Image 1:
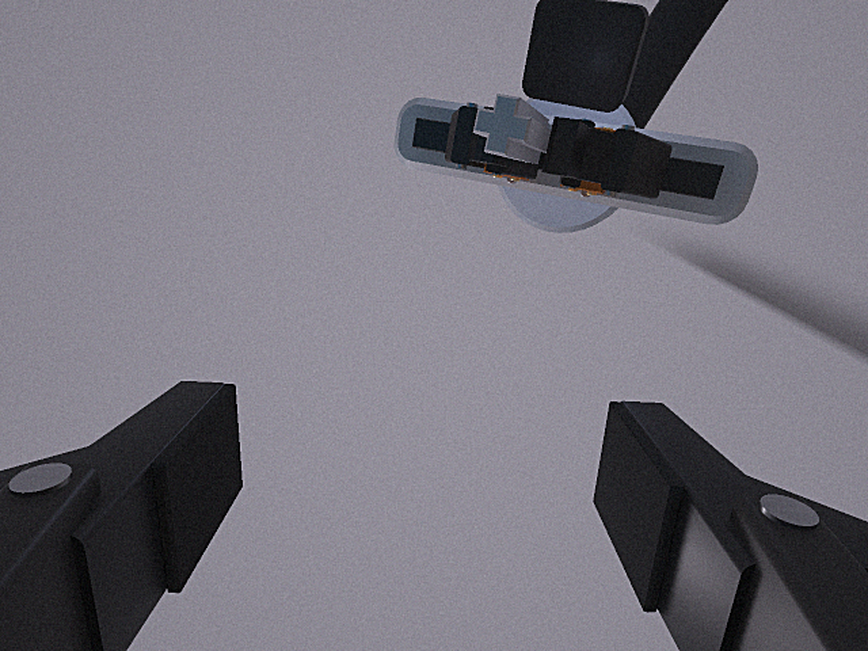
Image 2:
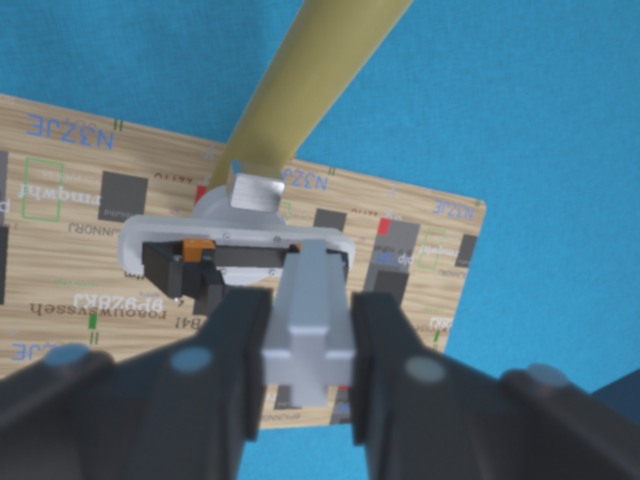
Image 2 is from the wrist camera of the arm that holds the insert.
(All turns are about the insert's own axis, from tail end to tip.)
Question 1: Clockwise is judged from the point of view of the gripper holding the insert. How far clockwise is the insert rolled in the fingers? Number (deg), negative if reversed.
-2.1
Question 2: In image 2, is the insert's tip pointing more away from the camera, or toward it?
Away
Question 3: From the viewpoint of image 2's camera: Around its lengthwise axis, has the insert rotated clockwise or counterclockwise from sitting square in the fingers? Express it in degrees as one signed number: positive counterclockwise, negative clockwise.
2.1
